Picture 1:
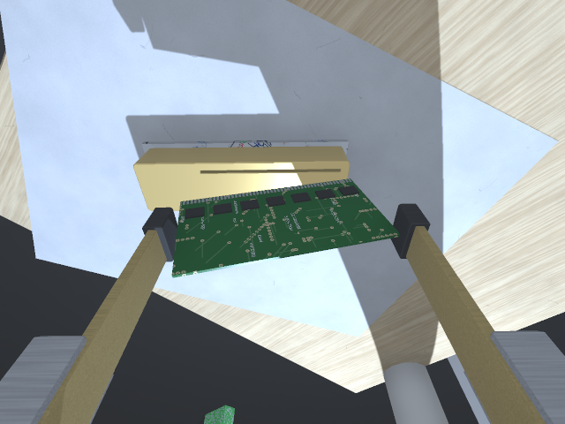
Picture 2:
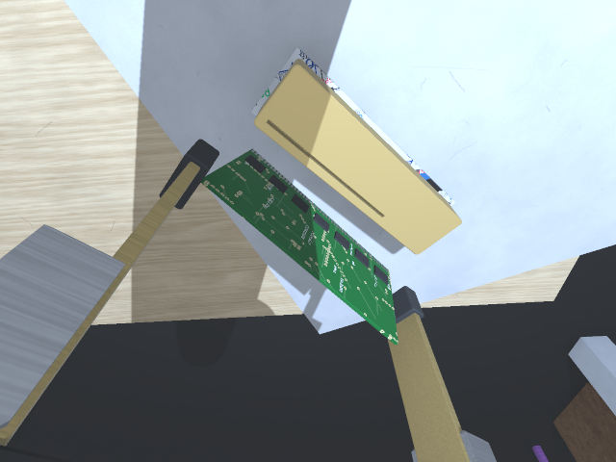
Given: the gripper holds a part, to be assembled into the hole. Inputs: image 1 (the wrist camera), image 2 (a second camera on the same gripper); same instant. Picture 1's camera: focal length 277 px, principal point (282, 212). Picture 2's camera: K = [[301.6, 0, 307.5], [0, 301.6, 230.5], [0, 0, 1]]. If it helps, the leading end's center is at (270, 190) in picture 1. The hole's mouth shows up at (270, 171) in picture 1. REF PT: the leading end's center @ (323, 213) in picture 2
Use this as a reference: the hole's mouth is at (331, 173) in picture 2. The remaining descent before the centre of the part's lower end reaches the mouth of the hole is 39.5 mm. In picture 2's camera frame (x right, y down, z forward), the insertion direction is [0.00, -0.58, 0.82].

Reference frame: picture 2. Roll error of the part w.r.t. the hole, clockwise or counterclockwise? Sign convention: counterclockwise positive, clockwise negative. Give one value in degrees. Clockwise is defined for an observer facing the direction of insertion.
0.3

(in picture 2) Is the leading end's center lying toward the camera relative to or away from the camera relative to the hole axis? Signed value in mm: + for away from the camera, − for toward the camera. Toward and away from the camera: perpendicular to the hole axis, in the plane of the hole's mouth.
4

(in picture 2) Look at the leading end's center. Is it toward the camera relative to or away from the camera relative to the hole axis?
Away

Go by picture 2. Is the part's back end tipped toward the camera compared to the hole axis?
Yes

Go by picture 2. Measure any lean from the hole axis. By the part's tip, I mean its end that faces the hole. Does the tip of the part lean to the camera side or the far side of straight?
It leans to the far side, by 10.3°.

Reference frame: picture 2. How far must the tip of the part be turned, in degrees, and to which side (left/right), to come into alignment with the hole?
8.4 degrees, left

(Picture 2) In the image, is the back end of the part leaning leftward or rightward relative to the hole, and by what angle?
Leftward, 8.4°
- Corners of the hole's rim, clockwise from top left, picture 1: (202, 170), (337, 169), (337, 171), (203, 173)
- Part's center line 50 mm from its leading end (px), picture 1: (292, 248)
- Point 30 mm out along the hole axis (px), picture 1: (268, 193)
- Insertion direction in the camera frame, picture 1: [0.00, -0.58, 0.82]
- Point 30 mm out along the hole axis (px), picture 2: (334, 196)
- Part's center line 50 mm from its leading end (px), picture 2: (308, 263)
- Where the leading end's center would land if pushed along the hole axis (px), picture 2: (321, 181)
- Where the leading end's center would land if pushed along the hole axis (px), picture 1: (272, 161)
